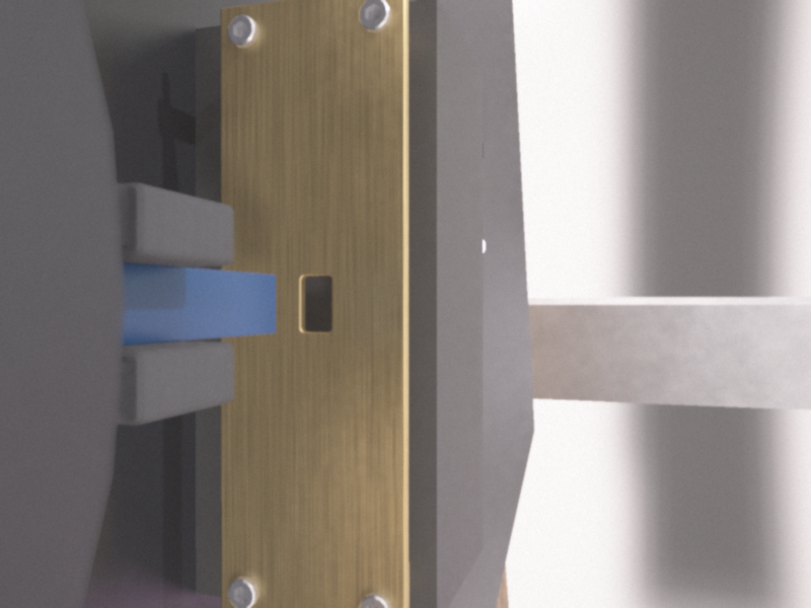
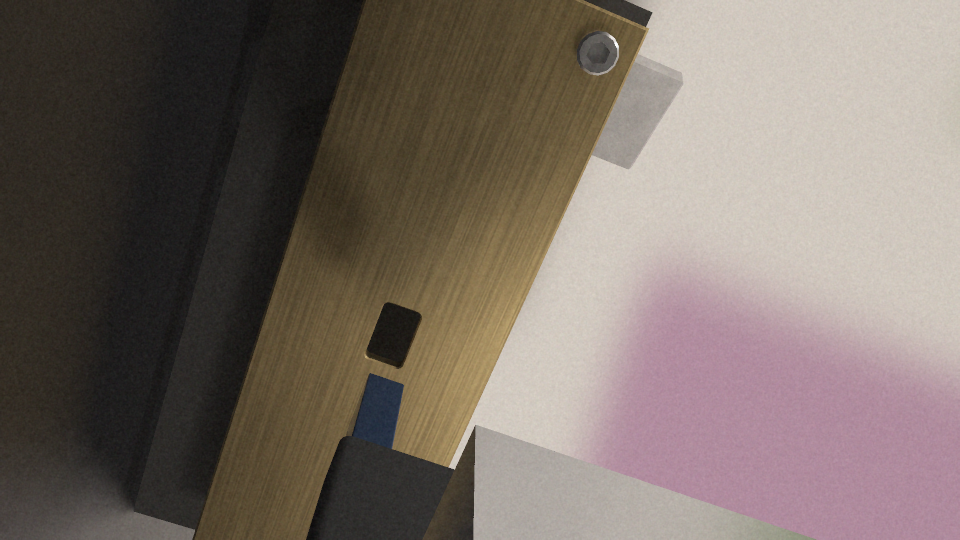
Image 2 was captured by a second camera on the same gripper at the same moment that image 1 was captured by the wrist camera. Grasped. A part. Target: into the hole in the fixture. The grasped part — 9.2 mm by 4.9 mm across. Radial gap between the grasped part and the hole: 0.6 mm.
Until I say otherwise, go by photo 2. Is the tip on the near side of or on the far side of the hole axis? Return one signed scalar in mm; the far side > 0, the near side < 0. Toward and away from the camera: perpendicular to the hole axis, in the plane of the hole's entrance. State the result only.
0.0
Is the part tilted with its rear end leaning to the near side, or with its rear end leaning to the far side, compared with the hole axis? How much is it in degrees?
0°
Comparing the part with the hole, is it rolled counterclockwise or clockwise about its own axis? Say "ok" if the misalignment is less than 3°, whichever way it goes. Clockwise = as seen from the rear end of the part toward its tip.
ok
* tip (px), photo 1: [262, 303]
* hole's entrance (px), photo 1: [316, 303]
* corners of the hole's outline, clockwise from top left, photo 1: [300, 275], [331, 275], [331, 332], [300, 332]
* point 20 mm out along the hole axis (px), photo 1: [264, 304]
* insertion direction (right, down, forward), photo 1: [0.29, 0.00, 0.96]
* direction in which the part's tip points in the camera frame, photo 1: [0.30, 0.00, 0.96]
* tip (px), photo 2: [376, 405]
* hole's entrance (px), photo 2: [392, 336]
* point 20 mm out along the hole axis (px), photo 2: [376, 403]
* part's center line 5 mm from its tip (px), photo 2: [371, 426]
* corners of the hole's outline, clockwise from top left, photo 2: [384, 301], [422, 314], [400, 369], [363, 356]
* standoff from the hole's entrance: 20.7 mm
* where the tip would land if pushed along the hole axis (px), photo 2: [392, 335]
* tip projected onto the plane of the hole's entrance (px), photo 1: [315, 303]
